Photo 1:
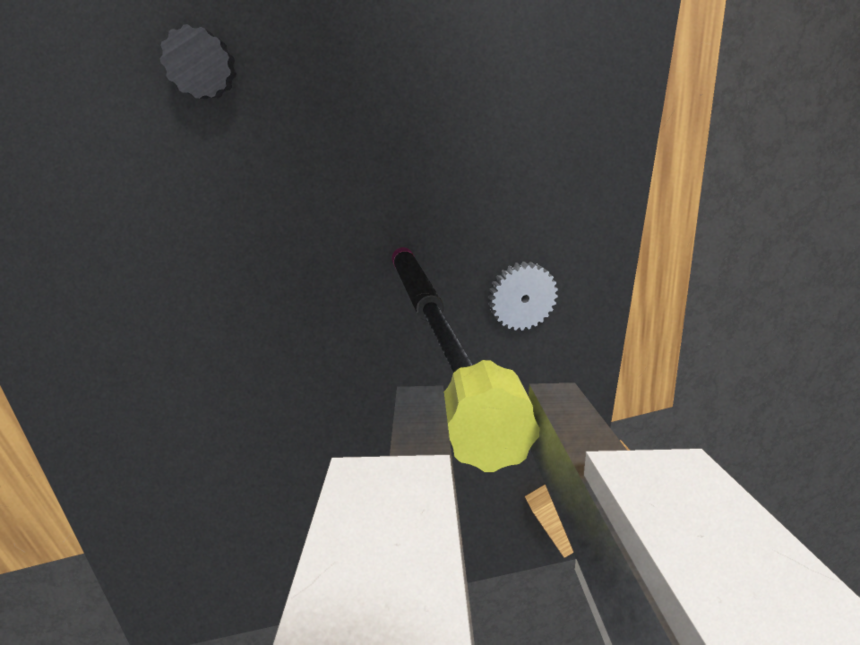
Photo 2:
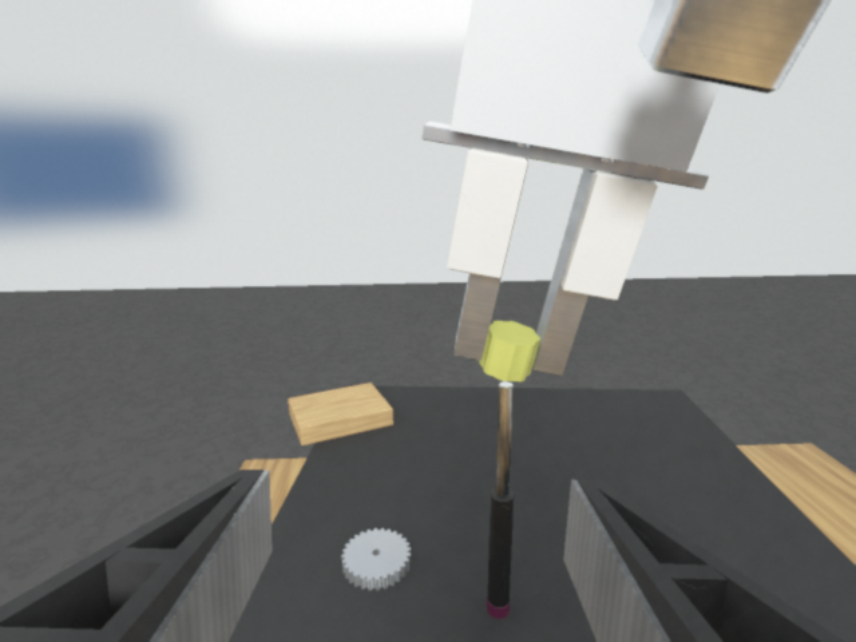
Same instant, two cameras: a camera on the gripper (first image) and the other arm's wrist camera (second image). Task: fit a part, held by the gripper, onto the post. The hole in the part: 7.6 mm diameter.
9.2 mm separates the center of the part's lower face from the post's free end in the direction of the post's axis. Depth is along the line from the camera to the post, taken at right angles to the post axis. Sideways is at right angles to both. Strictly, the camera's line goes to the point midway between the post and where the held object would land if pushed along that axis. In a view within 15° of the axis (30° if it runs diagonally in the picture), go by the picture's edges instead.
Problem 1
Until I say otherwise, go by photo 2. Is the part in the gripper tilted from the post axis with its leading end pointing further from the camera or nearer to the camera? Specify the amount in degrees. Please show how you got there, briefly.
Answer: Leading end at (504, 368)
20 mm back along its center line: (513, 333)
If it were straight, that would be at (505, 331)
The difference has a component of 1.6 px nearer to the camera
At about 0.64 px/mm, that's 1.6 / 0.64 = 2.5 mm
Its tail end leans asin(2.5 / 20) = 7° that way, so its leading end points further from the camera
Answer: 7° further
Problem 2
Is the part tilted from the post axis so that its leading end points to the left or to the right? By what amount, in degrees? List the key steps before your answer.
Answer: Leading end at (504, 368)
20 mm back along its center line: (513, 333)
If it were straight, that would be at (505, 331)
The difference has a component of 7.8 px to the right
At about 2.04 px/mm, that's 7.8 / 2.04 = 3.8 mm
Its tail end leans asin(3.8 / 20) = 11° that way, so its leading end points to the left
Answer: 11° left
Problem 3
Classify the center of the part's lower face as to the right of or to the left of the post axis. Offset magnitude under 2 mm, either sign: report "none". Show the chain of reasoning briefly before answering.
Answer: Leading end at (504, 368), post at (506, 384)
Gap along the axis ≈ 9.2 mm
Pushed straight on, it lands at (503, 384)
Its miss has a component of 2.4 px to the left
Scale that way ≈ 1.96 px/mm
Offset = 2.4 / 1.96 = 1.2 mm
Answer: none
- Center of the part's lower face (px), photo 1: (483, 398)
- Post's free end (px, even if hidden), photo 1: (471, 384)
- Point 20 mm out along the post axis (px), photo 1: (490, 419)
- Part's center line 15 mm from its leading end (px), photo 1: (489, 421)
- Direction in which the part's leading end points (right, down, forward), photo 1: [-0.02, -0.29, 0.96]
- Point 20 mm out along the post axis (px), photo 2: (507, 348)
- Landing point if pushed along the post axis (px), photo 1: (474, 383)
